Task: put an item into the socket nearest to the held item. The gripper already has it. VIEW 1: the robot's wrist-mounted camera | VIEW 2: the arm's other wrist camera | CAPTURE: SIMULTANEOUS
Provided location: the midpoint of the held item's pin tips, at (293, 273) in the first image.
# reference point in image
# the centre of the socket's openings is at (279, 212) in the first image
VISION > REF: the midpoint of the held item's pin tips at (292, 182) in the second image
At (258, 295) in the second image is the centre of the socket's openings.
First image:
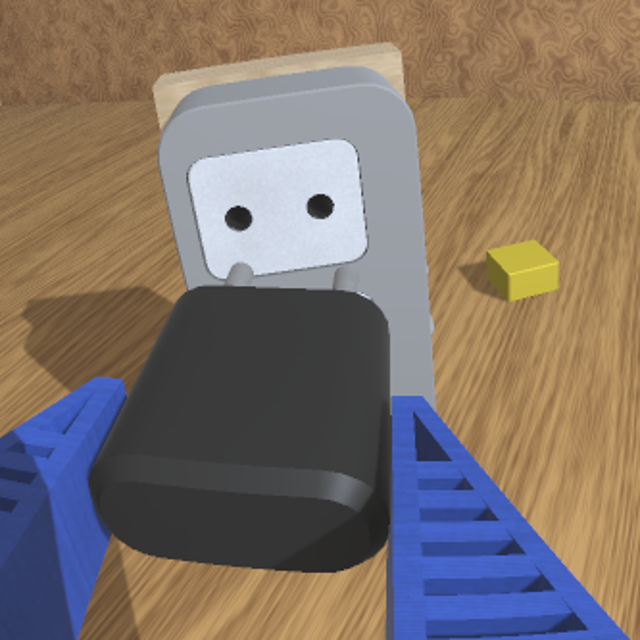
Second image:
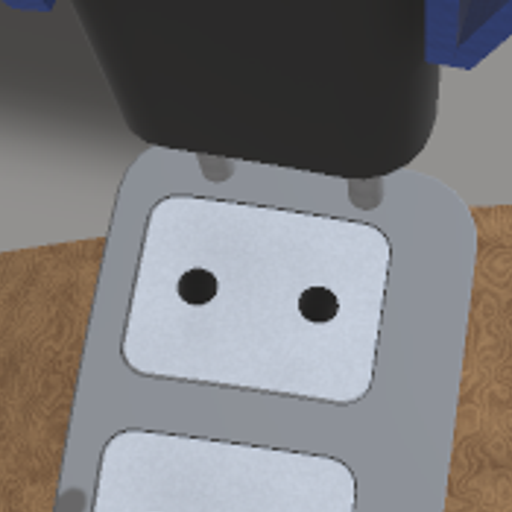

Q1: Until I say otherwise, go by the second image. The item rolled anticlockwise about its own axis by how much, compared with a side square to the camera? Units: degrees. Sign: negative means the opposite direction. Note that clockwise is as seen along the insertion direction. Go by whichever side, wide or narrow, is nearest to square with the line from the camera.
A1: -25

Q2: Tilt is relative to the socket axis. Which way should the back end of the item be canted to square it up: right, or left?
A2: It should be canted right.

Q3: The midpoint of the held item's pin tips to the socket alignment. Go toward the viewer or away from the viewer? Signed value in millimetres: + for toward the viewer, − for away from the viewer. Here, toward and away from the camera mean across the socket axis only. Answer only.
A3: 2

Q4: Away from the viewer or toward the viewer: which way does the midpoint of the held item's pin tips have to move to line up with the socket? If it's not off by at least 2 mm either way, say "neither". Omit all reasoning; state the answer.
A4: toward

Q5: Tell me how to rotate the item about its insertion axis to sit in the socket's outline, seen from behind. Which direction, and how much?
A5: Counterclockwise, 7 degrees

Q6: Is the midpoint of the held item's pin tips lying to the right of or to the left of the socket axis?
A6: right

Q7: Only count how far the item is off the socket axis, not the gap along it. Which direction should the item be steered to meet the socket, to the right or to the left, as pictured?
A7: It should be steered to the left.

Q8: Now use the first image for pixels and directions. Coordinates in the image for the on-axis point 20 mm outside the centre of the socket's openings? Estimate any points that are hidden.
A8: (281, 250)

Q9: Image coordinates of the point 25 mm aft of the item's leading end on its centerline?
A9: (274, 353)

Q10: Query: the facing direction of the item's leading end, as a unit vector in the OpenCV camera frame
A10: [0.04, -0.36, 0.93]

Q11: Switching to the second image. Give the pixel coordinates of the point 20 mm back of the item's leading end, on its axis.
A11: (276, 96)

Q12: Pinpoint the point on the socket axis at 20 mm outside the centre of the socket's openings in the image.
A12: (265, 244)

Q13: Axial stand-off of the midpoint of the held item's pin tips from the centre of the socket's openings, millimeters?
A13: 35 mm

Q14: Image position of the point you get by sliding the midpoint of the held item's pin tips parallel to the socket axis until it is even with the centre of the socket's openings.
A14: (274, 282)

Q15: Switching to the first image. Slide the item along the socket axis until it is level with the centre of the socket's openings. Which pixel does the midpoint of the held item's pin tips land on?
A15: (286, 201)

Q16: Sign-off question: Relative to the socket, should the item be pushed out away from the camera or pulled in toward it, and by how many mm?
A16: Out away from the camera, 3 mm
